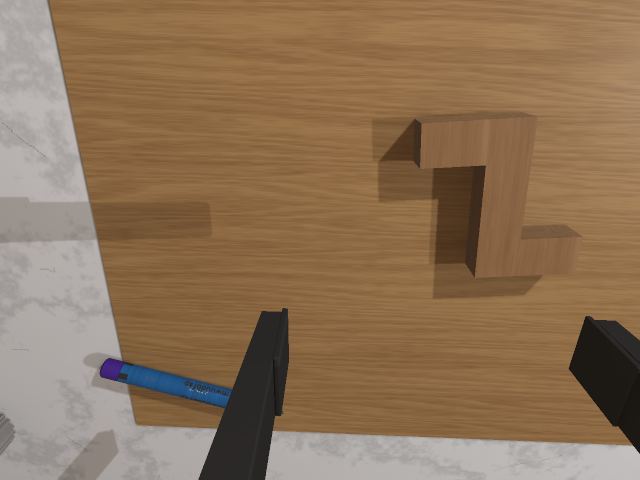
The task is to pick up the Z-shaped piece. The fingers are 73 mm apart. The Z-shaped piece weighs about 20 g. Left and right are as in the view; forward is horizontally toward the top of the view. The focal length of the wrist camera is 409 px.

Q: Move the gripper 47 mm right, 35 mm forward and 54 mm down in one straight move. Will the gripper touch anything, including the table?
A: No.

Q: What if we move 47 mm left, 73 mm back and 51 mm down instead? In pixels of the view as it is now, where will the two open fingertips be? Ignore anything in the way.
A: (200, 397) and (364, 402)

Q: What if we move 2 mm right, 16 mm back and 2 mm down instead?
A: (296, 377) and (563, 385)
